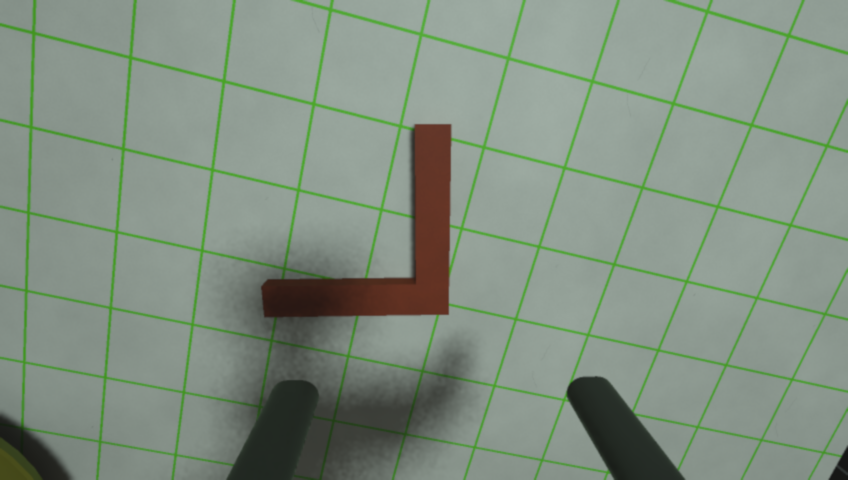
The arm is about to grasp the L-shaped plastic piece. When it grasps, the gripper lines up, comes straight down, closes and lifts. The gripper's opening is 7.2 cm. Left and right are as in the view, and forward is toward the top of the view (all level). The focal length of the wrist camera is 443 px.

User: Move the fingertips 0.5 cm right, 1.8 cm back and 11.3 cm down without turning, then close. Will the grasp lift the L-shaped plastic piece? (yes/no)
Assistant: no

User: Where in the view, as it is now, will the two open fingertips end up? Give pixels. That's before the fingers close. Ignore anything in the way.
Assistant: (370, 301) and (500, 300)

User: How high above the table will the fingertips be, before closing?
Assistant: 0.8 cm

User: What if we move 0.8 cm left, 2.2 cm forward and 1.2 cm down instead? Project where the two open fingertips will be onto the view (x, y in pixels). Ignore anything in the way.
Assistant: (298, 305) and (532, 304)

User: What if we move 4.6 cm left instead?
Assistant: (158, 395) and (408, 392)

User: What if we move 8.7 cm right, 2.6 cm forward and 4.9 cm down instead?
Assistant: (565, 256) and (746, 256)

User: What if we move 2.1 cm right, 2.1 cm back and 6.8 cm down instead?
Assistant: (398, 343) and (555, 341)
